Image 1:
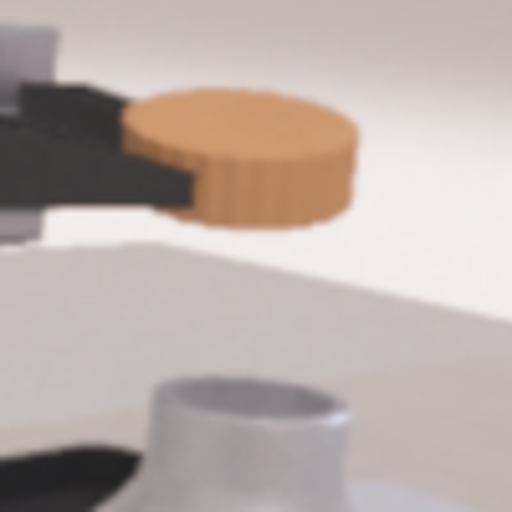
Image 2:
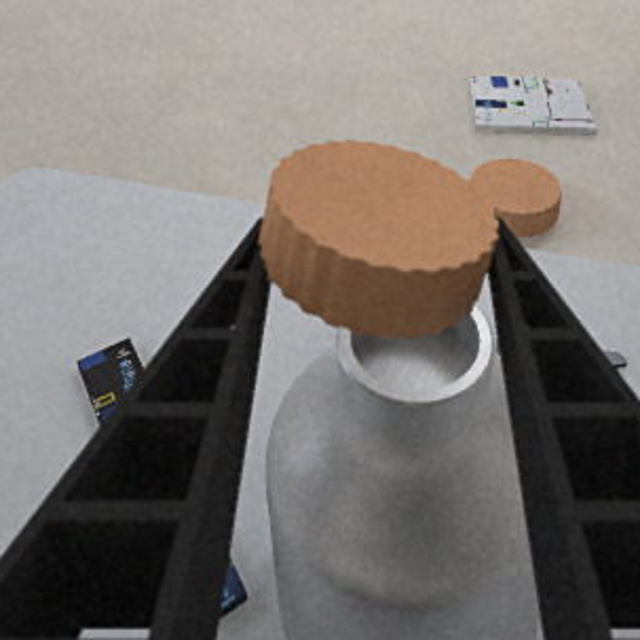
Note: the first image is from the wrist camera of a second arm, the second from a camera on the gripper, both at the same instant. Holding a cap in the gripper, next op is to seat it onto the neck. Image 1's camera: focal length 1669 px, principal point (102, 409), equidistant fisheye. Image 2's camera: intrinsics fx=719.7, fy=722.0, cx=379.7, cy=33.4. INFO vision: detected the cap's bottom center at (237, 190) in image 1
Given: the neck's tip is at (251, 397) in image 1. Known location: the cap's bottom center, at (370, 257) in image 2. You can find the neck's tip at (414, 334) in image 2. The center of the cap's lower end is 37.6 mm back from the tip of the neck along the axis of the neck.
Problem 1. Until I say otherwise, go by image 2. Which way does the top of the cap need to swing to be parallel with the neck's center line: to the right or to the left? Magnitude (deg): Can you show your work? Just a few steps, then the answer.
Bottom at (370, 257)
10 mm back along its center line: (380, 215)
If it were straight, that would be at (370, 218)
The difference has a component of 10.3 px to the right
At about 4.96 px/mm, that's 10.3 / 4.96 = 2.1 mm
Its top leans asin(2.1 / 10) = 12° that way, so its bottom points to the left
Answer: left, 12°

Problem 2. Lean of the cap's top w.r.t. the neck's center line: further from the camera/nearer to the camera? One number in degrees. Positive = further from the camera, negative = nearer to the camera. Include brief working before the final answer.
Bottom at (370, 257)
10 mm back along its center line: (380, 215)
If it were straight, that would be at (370, 218)
The difference has a component of 4.1 px further from the camera
At about 3.26 px/mm, that's 4.1 / 3.26 = 1.3 mm
Its top leans asin(1.3 / 10) = 7° that way, so its bottom points nearer to the camera
Answer: 7

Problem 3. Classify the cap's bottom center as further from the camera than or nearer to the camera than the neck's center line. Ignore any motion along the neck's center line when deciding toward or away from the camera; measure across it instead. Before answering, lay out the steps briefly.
Image 2: bottom at (370, 257), neck at (414, 334)
Image 1: bottom at (237, 190), neck at (251, 397)
Let g be the gap along the axis, d the offset away from image 2's camera, and s the offset to the right in image 2
s ≈ -10.1 mm
In image 2 it looks 14.3 mm out along the axis: 0.67 g + 0.74 d + 0.03 s = 14.3
In image 1 it looks 40.3 mm out along the axis: 0.98 g - 0.12 d - 0.18 s = 40.3
Solving: g = 37.5 mm, d = -14.2 mm
Answer: nearer
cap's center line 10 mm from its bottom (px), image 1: (240, 142)
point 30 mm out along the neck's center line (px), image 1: (266, 242)
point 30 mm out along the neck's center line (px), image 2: (417, 238)
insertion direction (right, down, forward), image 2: [0.00, 0.91, 0.42]
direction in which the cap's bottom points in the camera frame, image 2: [-0.21, 0.93, 0.30]
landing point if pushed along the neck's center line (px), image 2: (371, 385)
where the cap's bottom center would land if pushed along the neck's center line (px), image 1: (220, 375)
